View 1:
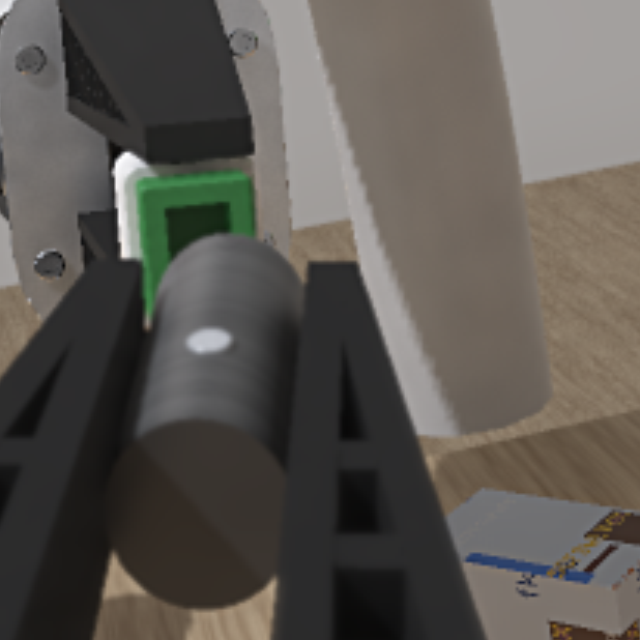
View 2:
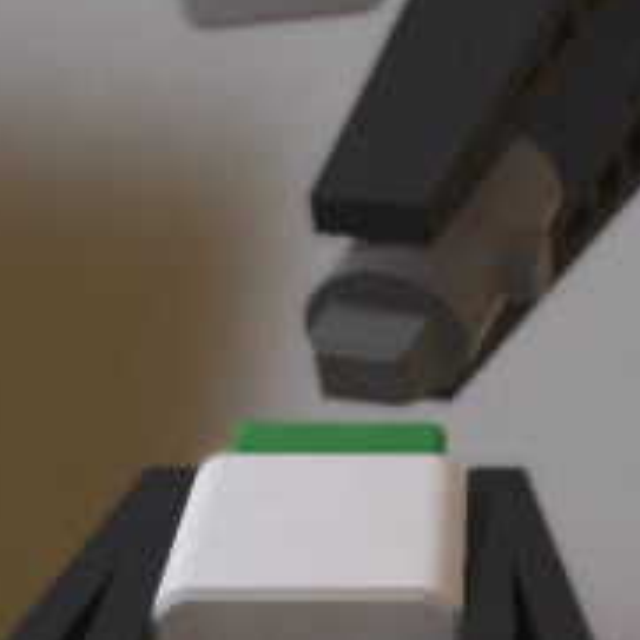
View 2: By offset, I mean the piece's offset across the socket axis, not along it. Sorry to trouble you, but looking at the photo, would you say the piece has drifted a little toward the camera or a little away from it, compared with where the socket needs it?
away
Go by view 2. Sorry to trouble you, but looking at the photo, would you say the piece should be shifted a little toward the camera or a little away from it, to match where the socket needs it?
toward
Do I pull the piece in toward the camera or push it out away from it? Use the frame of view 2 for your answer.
Pull it in toward the camera, 1 mm.
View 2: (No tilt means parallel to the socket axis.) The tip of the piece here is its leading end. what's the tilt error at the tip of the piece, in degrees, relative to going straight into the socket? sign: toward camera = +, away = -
-15.3°
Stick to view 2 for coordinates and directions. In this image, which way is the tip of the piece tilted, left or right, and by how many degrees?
Left, 15.4 degrees
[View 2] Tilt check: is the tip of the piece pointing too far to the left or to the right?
left
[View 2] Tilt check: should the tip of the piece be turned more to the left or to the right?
right
